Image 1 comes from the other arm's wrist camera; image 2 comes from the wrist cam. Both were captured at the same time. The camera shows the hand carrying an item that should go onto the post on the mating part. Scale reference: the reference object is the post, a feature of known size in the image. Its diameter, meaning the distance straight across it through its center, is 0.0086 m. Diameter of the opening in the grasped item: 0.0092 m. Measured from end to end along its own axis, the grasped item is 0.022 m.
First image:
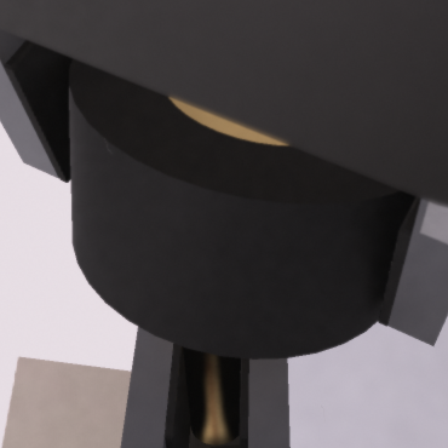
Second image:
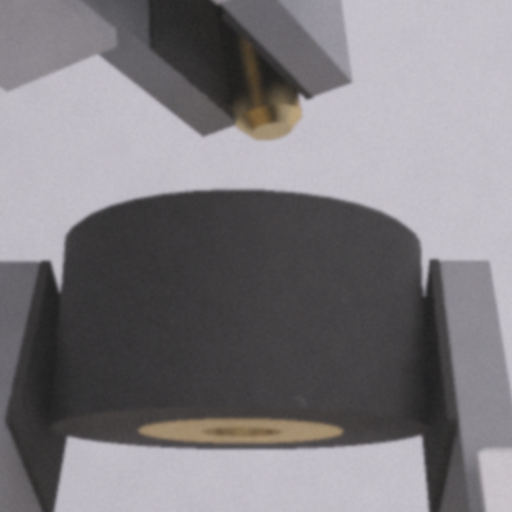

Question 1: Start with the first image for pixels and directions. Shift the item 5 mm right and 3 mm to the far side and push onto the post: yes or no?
No. That move goes the wrong way. Swing the item's back end 9° left and 5° to the far side, pivoting on its leading end. Shift the item 5 mm left and 3 mm to the far side. Then push it straight on.
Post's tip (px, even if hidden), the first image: [209, 310]
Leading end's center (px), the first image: [241, 240]
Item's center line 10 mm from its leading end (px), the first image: [251, 176]
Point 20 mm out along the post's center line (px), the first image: [201, 190]
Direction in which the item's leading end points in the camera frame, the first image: [-0.16, 0.74, 0.66]
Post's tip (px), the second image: [271, 132]
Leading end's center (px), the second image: [244, 246]
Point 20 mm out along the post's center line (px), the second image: [299, 285]
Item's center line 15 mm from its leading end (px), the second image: [242, 371]
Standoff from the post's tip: 14 mm
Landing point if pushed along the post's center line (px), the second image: [226, 138]
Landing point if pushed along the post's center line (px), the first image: [243, 323]
